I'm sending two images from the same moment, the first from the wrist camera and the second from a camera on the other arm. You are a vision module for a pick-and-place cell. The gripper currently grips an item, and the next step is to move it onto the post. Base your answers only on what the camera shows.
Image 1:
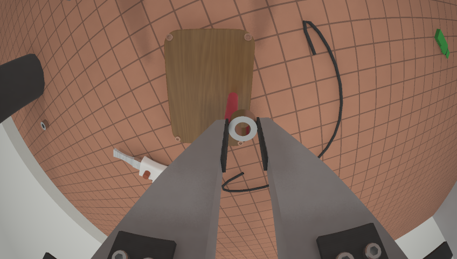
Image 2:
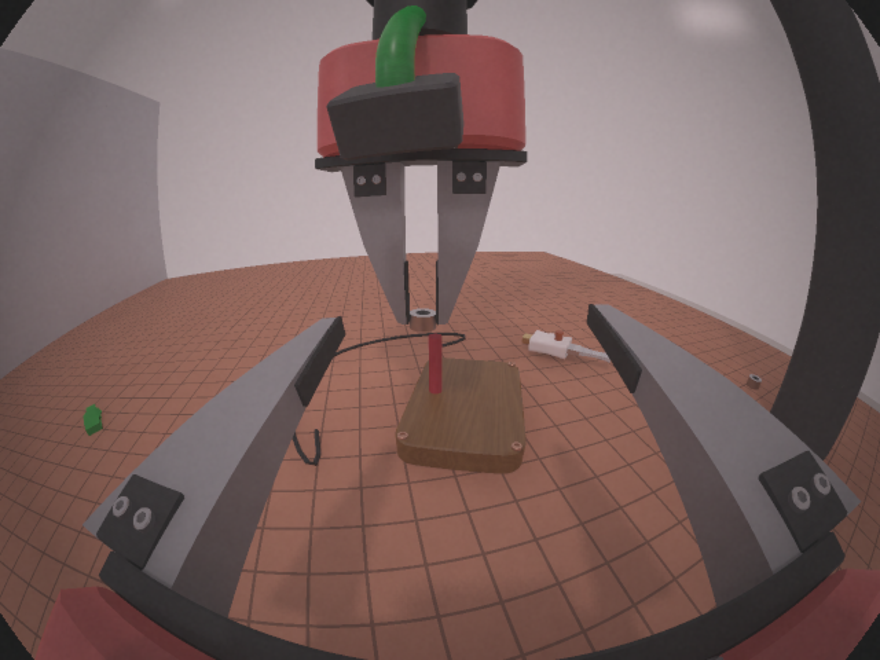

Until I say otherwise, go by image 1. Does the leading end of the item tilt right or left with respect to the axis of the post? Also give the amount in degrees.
right, 1.5°
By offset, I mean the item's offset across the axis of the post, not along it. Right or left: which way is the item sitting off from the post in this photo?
right
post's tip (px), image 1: (231, 118)
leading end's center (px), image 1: (242, 121)
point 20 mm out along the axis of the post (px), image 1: (229, 135)
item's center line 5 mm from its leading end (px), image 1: (242, 125)
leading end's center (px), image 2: (422, 327)
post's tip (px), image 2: (435, 336)
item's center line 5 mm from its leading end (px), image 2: (423, 319)
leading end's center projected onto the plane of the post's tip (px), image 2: (423, 336)
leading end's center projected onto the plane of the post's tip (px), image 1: (242, 117)
